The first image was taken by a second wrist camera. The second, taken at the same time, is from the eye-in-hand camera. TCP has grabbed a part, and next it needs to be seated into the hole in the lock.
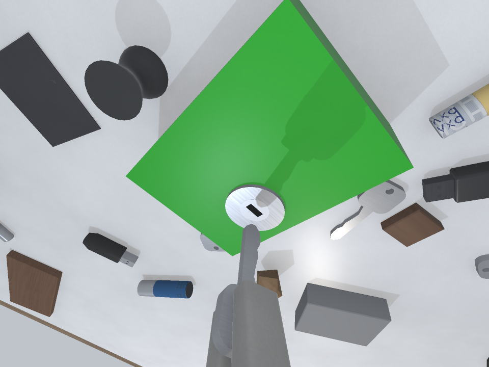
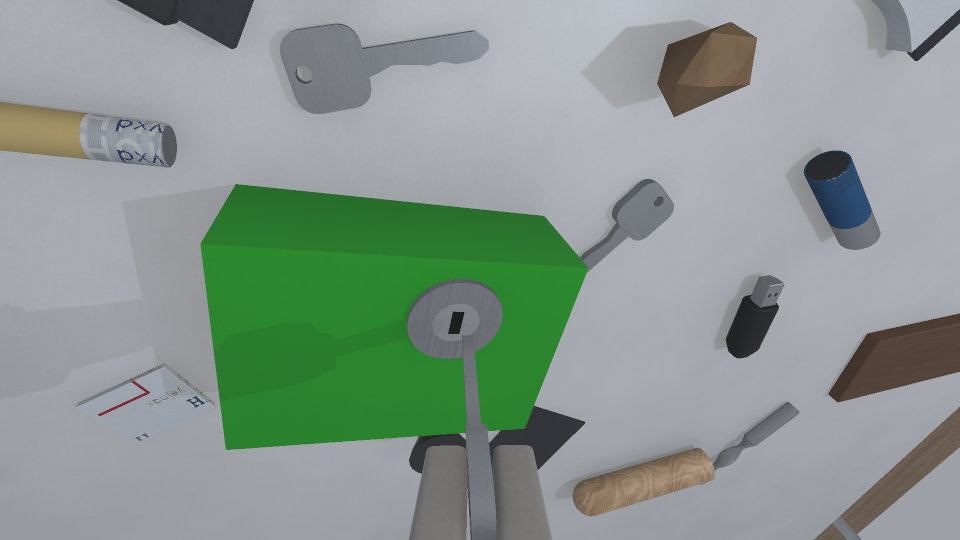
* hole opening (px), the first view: x=254, y=210
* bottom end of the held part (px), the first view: x=252, y=226
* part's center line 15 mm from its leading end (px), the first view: x=250, y=253
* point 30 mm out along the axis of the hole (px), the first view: x=241, y=269
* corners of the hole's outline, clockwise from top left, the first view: x=245, y=206, x=251, y=203, x=263, y=214, x=257, y=217
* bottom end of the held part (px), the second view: x=467, y=338
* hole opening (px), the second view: x=456, y=322
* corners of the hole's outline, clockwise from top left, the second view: x=452, y=311, x=464, y=311, x=459, y=333, x=447, y=333
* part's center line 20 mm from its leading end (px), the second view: x=471, y=398
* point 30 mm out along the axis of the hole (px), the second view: x=483, y=410
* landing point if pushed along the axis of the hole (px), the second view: x=460, y=318
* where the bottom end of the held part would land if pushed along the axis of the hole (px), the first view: x=255, y=213
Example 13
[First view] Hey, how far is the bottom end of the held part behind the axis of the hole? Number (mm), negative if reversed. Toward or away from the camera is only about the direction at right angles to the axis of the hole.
1.6
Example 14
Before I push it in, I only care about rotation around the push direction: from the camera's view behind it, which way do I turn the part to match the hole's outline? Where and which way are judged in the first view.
Clockwise
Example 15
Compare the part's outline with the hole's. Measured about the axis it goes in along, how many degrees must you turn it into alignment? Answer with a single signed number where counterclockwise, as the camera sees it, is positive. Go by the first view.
-12.5 degrees
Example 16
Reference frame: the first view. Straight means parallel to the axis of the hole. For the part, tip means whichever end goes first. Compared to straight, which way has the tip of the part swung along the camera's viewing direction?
Away from the camera
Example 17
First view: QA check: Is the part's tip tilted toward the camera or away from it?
The tip is tilted 7.9° away from the camera.
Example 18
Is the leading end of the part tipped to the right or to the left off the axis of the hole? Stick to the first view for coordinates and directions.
left
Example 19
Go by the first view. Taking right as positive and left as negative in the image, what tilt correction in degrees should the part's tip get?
5.9°
